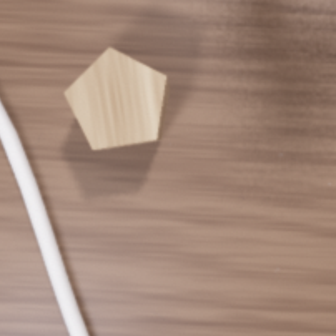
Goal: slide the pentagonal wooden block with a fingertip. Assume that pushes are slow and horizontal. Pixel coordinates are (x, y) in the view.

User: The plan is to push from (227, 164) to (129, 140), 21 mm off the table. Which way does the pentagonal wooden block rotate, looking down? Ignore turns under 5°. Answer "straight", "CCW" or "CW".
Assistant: CW
